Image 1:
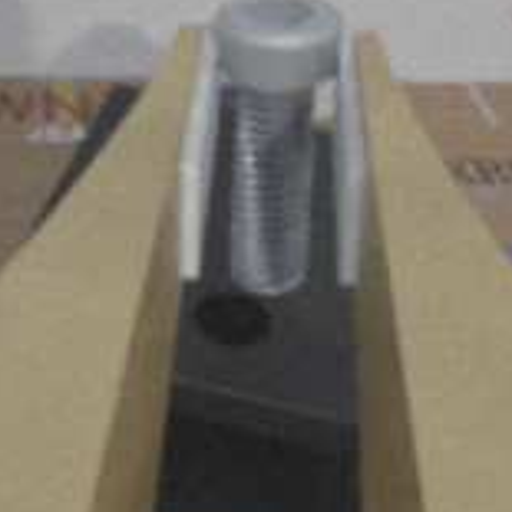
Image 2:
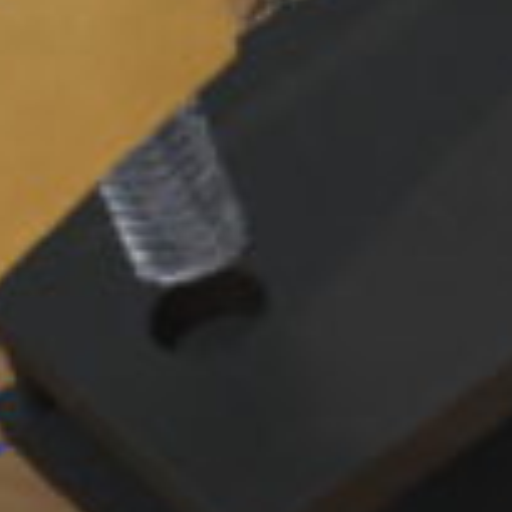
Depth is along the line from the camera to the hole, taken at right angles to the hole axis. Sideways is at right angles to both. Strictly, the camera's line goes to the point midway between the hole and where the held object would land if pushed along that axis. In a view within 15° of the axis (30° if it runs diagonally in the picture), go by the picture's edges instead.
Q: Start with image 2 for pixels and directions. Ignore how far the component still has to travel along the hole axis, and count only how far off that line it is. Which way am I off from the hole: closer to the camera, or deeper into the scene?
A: Closer to the camera.
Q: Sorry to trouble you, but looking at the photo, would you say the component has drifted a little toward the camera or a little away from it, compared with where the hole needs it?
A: toward
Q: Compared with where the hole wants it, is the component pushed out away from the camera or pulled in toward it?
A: Pulled in
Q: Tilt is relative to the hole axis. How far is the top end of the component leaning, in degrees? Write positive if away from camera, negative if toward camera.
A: +8°
